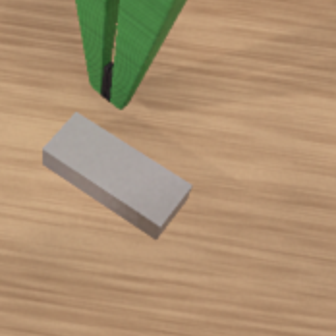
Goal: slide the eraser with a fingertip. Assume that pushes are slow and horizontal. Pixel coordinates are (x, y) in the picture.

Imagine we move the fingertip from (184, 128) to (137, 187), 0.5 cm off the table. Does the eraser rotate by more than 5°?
Yes
